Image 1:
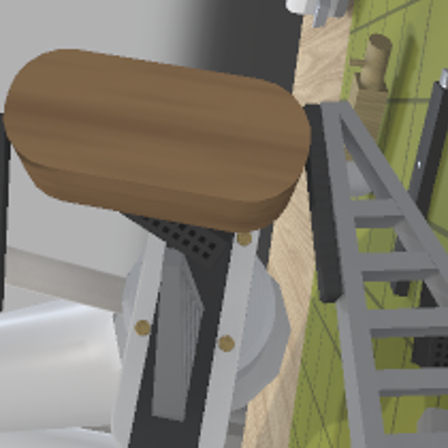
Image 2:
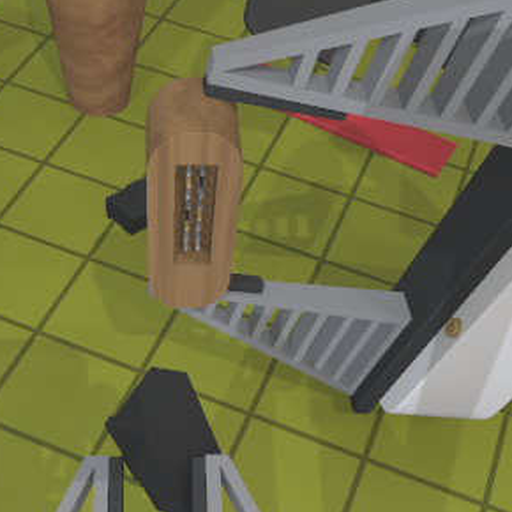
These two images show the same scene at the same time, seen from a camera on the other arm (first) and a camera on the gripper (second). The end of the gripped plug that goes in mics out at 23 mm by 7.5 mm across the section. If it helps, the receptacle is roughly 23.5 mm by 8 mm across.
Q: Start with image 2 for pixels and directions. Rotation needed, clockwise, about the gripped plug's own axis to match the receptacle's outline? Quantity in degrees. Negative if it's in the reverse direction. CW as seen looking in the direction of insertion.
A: +23
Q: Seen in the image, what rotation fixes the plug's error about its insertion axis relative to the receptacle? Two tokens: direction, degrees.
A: clockwise 23
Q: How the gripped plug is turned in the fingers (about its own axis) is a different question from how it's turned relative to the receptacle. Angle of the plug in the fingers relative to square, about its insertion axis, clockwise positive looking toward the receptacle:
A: -24°
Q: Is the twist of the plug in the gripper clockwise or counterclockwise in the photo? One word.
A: counterclockwise
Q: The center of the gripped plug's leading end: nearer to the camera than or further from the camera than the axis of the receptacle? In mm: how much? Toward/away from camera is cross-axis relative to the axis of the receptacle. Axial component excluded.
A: 5 mm further
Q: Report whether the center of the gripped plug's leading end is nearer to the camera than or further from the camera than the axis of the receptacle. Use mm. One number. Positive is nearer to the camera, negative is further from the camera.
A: -5
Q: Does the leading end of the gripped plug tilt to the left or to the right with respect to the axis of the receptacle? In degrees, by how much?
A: 31° right
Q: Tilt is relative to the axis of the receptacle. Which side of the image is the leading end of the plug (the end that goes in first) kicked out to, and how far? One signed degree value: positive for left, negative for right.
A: -31°
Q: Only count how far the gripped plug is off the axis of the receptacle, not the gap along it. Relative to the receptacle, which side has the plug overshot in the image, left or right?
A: Left
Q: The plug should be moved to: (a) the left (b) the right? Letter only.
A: b
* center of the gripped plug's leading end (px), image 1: (174, 228)
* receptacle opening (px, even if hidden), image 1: (136, 160)
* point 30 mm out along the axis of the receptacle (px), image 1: (144, 214)
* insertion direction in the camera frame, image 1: [-0.03, -0.31, -0.95]
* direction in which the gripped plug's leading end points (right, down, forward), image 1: [-0.16, 0.22, -0.96]
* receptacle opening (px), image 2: (193, 219)
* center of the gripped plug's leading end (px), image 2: (190, 414)
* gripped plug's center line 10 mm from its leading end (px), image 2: (162, 456)
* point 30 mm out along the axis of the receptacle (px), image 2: (200, 335)
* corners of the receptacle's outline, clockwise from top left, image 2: (175, 165), (218, 164), (209, 264), (173, 265)
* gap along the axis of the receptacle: 44 mm
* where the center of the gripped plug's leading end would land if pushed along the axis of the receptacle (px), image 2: (183, 241)
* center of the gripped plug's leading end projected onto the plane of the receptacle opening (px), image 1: (172, 154)
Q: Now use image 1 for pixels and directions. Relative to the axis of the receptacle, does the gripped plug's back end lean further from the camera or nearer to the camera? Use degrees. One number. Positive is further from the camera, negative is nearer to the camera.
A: +30
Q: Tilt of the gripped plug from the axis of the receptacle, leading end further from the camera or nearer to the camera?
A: nearer
